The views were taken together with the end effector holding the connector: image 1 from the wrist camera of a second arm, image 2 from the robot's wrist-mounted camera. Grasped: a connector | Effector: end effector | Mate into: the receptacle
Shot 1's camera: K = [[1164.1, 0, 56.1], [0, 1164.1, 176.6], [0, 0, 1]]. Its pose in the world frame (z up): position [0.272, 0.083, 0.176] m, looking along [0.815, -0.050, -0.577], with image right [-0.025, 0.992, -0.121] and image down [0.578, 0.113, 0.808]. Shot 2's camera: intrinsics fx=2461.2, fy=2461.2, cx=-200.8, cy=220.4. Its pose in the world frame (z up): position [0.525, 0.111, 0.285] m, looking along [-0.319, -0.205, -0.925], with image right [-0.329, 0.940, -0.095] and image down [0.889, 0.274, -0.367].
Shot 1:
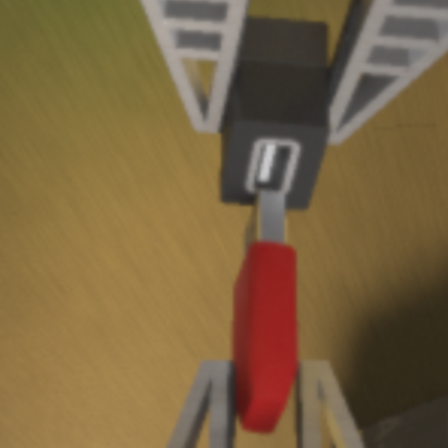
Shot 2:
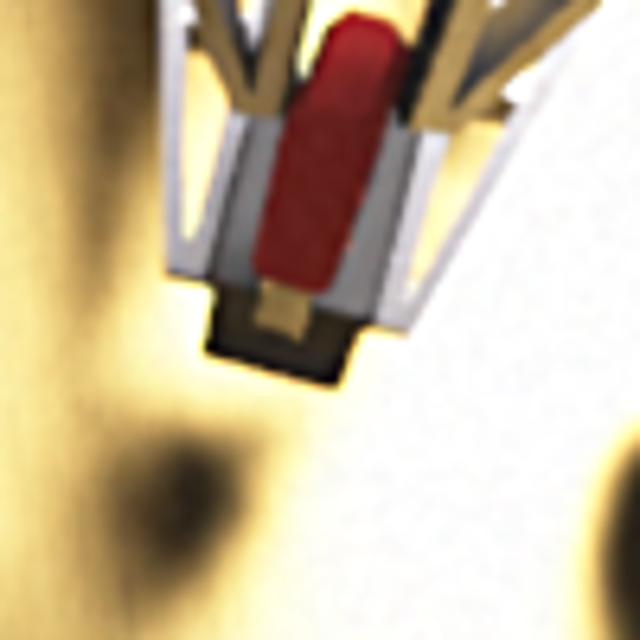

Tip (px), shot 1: (264,213)
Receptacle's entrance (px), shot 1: (272,167)
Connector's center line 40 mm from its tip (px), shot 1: (263,416)
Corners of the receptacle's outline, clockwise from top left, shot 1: (262,142), (293,145), (281,190), (252,188)
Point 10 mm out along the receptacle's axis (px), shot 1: (271,216)
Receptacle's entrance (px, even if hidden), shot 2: (317,191)
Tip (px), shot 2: (296,276)
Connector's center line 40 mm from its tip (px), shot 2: (353,61)
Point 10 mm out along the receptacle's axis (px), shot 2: (329,149)
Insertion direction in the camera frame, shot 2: [0.09, 0.38, 0.92]
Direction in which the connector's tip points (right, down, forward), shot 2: [0.06, 0.46, 0.89]
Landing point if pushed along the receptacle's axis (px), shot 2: (294,285)
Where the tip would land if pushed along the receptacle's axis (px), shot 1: (264,202)
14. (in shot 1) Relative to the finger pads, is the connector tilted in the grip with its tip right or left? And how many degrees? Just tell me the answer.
Right, 1°
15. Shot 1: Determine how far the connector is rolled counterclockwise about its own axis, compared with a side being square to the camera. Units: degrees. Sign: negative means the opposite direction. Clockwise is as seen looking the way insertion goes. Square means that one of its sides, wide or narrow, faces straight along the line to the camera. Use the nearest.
-13
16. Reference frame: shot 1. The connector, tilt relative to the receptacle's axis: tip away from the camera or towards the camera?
Away
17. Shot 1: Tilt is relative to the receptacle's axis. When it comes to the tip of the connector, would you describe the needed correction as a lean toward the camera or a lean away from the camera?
Toward
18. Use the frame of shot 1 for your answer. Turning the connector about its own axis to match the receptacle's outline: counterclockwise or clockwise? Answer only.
Counterclockwise
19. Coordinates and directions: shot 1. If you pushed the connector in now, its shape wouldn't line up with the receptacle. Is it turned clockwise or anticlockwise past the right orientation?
It's turned clockwise past it.
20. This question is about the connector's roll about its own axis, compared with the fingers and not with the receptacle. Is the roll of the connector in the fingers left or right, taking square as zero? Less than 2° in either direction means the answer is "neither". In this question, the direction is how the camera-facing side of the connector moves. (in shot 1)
Right
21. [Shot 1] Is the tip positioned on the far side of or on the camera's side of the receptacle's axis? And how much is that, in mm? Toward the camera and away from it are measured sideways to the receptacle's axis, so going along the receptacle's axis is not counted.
Far side, 10.1 mm
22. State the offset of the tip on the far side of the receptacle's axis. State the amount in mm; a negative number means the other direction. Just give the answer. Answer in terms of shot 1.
+10.1
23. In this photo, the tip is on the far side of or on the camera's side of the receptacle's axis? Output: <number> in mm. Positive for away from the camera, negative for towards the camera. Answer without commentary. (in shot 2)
-10.1
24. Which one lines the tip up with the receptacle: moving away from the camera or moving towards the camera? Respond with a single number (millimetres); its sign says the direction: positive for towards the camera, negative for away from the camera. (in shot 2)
-10.1
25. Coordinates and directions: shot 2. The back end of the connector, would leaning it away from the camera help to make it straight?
No
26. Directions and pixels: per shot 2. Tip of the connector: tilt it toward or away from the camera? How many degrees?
Away, 5°
